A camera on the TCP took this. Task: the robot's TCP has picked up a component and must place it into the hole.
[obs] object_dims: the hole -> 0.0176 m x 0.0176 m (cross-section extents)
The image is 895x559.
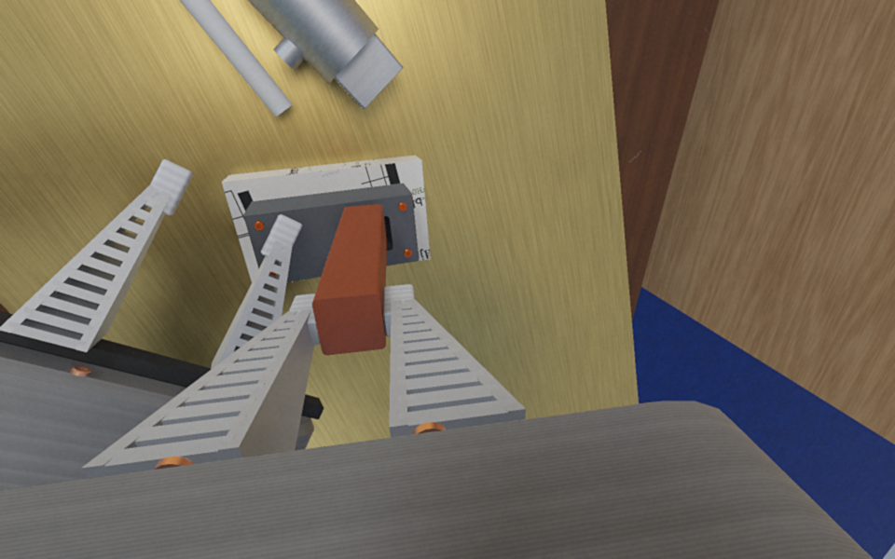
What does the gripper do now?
Swing the component's rear end 8 degrees to the right, pivoting on its leading end. Move the component 1.8 mm to the right and 9.0 mm away from the viewer. Then push it straight in.

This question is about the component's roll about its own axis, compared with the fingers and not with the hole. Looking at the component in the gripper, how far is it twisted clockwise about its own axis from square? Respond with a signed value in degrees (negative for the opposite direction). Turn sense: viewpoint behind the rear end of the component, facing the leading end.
0

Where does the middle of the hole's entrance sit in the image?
[373, 235]

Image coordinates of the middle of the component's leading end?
[365, 223]

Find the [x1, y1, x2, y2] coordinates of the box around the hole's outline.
[352, 215, 393, 255]

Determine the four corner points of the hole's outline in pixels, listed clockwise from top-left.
[352, 220], [389, 215], [393, 249], [357, 255]

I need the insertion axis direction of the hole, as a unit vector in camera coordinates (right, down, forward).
[-0.26, -0.41, 0.88]

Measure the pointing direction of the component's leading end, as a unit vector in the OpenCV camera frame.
[-0.13, -0.43, 0.89]

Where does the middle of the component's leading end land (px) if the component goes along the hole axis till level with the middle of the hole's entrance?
[364, 219]
